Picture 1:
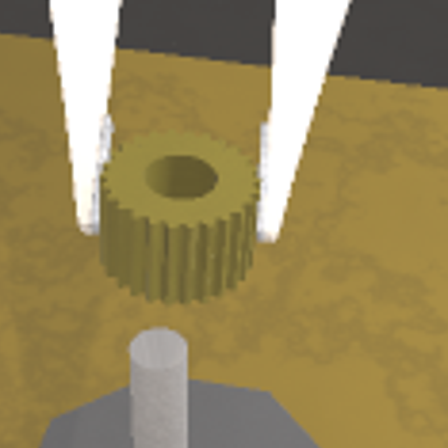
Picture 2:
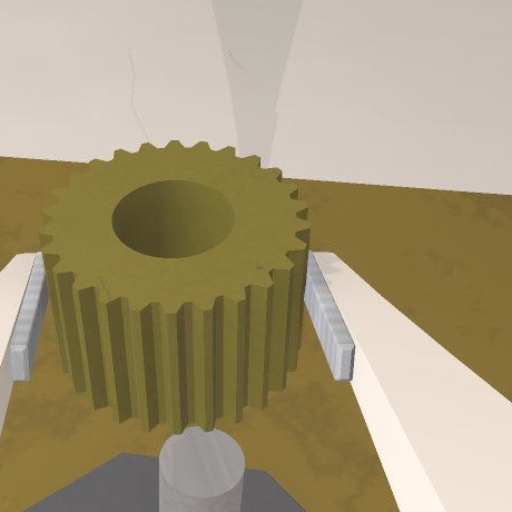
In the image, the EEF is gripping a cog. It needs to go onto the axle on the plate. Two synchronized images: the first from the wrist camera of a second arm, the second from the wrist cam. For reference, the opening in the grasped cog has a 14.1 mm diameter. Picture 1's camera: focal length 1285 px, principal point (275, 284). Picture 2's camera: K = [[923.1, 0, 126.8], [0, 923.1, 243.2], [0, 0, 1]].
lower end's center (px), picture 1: (176, 254)
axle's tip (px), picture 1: (158, 348)
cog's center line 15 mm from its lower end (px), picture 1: (179, 196)
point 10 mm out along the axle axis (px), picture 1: (157, 315)
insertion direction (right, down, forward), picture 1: [-0.05, 0.74, 0.67]
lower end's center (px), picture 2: (178, 337)
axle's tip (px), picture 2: (202, 460)
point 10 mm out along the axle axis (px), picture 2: (204, 417)
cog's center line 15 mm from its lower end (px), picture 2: (174, 248)
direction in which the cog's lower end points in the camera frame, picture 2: [0.06, 0.76, 0.65]
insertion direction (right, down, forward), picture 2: [0.02, 0.76, 0.65]
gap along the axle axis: 26.9 mm
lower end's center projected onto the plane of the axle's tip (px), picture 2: (174, 463)
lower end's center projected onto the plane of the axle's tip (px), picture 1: (177, 347)

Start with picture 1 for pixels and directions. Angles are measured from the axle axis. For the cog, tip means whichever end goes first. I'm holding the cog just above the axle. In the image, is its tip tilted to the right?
No

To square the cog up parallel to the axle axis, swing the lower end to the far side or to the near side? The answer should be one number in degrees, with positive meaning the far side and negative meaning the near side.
-0.3

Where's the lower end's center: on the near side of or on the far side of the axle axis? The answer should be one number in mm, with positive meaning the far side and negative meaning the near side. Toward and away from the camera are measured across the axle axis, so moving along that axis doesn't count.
0.2

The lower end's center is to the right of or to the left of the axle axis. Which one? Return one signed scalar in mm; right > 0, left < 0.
4.0

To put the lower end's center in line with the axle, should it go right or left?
left
